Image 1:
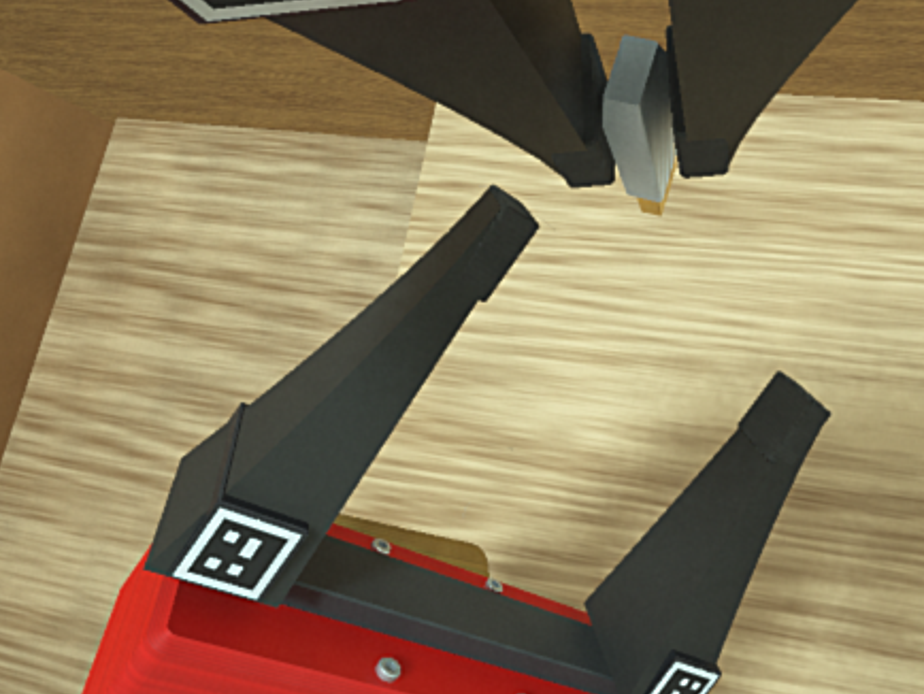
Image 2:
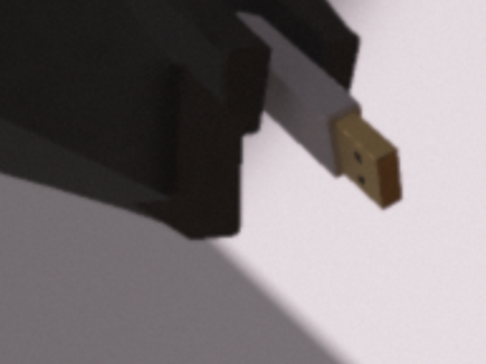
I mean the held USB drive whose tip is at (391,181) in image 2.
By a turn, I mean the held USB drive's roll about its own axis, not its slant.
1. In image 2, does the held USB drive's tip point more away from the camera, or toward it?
toward
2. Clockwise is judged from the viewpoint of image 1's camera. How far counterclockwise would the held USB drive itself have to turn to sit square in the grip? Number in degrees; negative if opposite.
+19.0
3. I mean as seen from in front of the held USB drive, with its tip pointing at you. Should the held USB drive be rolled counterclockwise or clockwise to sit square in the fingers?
clockwise
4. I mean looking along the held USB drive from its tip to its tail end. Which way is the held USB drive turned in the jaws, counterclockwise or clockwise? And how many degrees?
counterclockwise, 19.0°
